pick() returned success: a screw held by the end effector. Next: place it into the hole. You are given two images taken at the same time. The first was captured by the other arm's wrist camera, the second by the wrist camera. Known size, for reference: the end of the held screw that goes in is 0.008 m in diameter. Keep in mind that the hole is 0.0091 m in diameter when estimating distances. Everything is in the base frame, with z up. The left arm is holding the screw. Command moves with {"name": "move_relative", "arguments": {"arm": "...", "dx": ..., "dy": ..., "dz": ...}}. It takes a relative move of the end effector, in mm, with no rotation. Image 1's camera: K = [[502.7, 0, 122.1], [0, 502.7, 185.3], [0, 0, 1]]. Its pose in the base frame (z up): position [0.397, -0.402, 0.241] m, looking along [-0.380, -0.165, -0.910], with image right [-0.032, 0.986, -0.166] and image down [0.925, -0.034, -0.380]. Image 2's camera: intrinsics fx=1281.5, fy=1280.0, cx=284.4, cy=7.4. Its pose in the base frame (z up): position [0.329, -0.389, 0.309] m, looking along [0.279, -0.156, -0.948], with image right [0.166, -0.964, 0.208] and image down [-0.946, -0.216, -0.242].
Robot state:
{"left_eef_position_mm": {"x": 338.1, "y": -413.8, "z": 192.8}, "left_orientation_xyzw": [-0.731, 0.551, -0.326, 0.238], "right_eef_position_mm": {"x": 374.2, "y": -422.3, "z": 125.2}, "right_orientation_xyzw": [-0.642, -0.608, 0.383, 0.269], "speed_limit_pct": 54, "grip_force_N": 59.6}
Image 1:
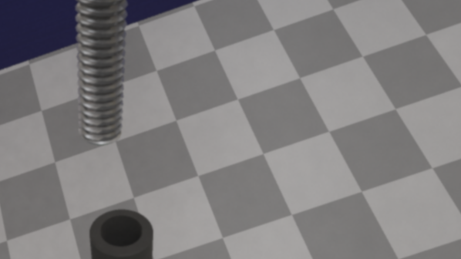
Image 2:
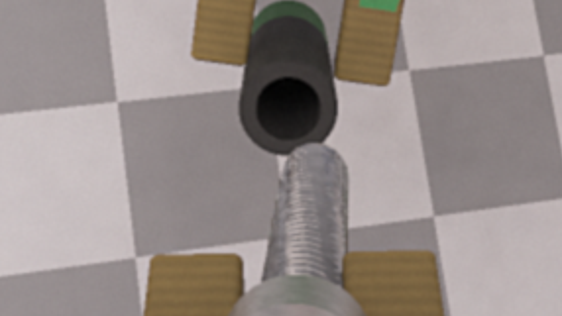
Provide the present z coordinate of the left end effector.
192.8

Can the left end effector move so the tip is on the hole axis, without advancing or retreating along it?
{"name": "move_relative", "arguments": {"arm": "left", "dx": 1.0, "dy": 3.4, "dz": 0.0}}
